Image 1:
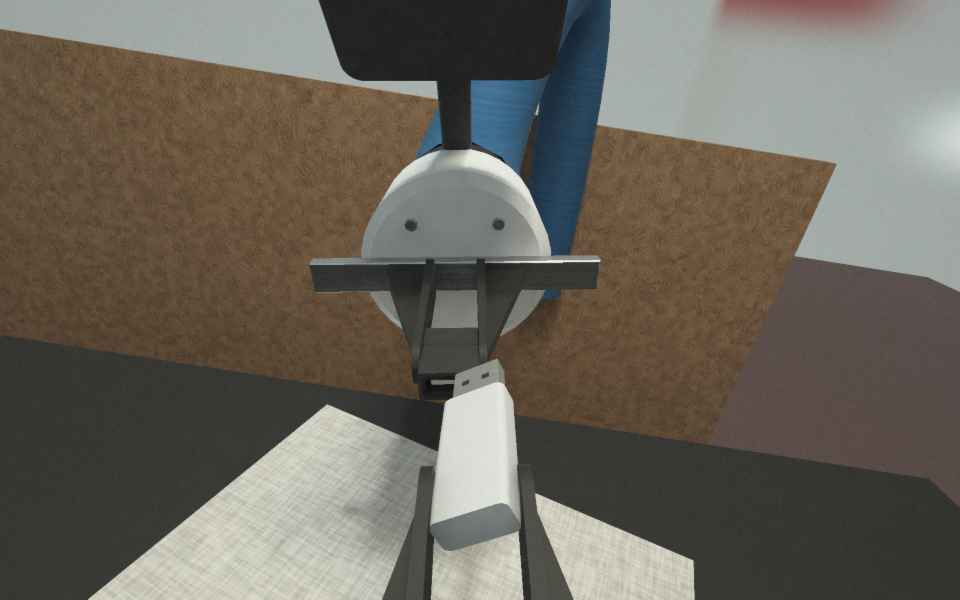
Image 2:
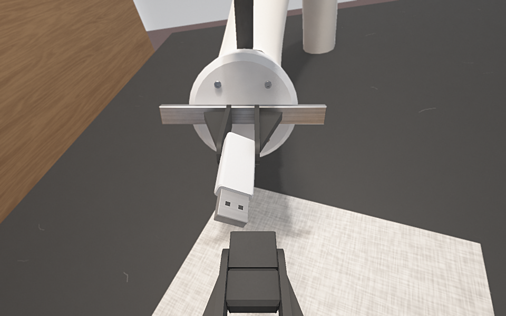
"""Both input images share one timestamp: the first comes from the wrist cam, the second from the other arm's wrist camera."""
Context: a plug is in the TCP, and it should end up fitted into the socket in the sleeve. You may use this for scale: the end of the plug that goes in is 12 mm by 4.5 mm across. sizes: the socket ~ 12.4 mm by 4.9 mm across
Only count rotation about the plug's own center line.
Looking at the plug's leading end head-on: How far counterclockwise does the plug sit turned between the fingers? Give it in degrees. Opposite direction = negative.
-24.6
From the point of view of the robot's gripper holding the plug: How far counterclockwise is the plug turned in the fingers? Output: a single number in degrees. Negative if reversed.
+24.6
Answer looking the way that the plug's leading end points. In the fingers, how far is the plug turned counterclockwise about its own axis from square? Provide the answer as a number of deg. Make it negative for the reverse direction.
+24.6
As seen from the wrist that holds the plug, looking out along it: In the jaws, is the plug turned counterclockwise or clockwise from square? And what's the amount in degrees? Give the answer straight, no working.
24.6° counterclockwise
